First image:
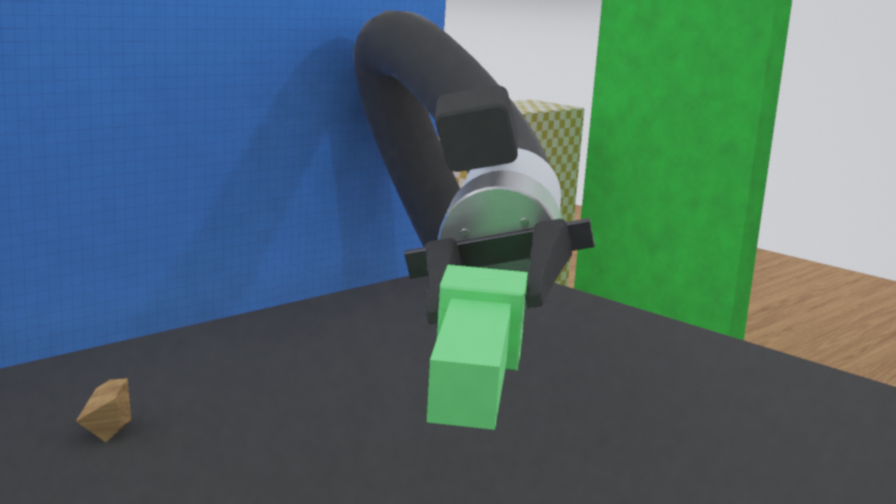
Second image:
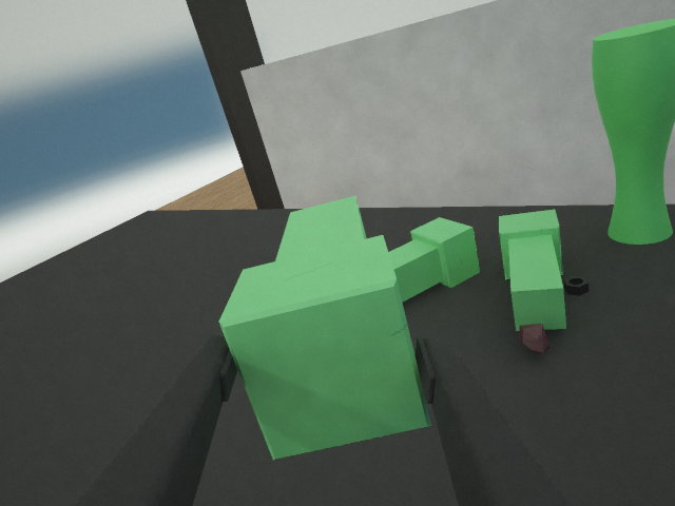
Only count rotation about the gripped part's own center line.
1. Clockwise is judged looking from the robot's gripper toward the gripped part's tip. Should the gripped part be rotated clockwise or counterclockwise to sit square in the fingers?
Clockwise
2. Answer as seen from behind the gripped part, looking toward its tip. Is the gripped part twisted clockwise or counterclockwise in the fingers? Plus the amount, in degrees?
16 degrees counterclockwise
